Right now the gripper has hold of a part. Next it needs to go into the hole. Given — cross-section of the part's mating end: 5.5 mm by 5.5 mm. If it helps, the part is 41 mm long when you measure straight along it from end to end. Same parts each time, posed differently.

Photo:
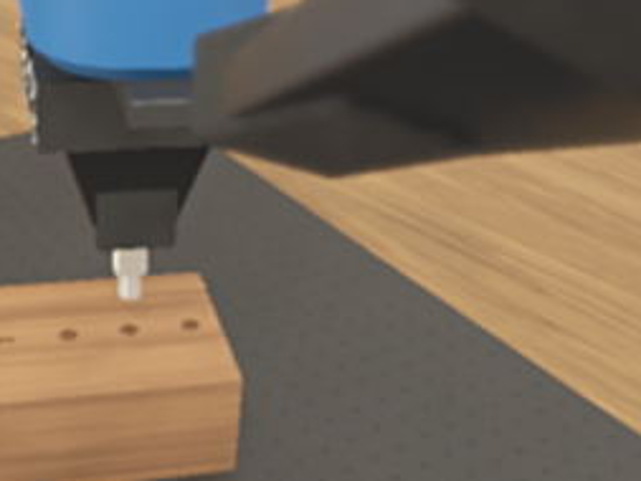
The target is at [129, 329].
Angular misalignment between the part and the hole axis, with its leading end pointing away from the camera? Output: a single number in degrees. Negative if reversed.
0

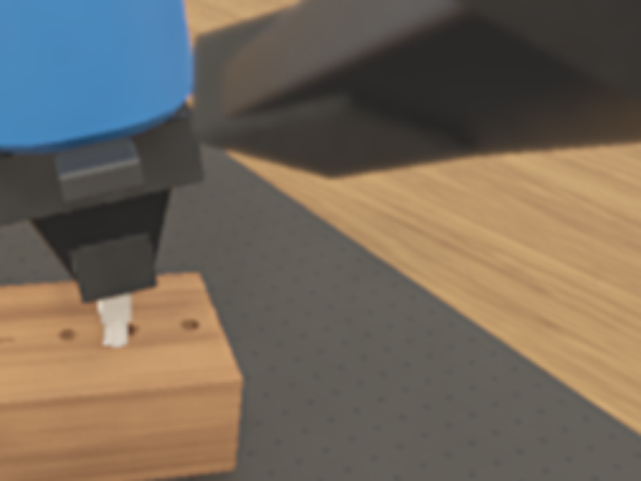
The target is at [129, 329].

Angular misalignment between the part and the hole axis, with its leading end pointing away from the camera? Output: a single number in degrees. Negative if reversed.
-5

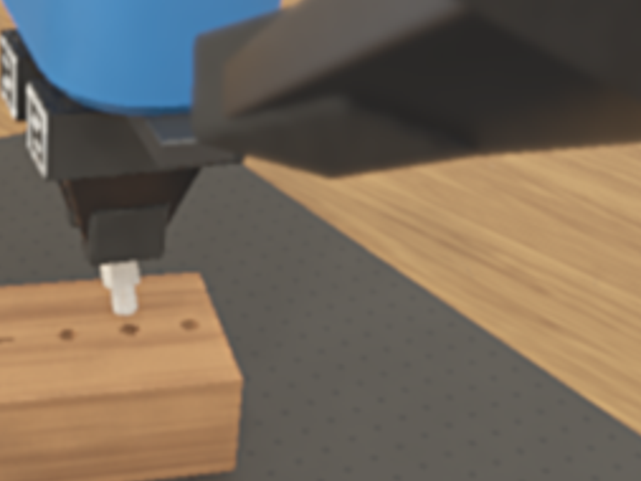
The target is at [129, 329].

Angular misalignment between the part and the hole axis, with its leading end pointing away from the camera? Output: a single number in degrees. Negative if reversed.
-10

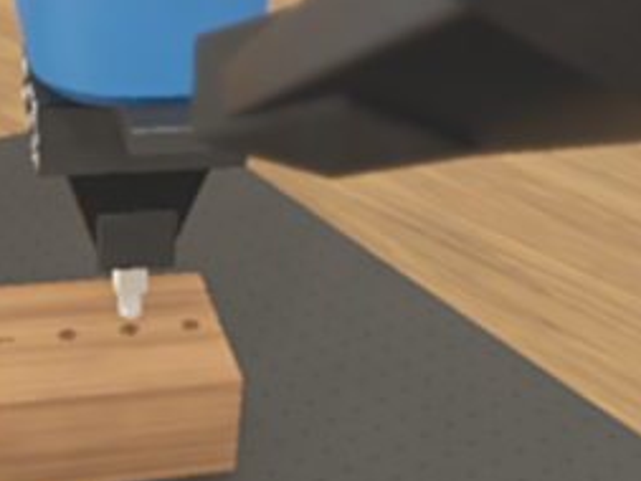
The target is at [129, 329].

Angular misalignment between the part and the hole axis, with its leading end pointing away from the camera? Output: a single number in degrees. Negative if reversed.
0
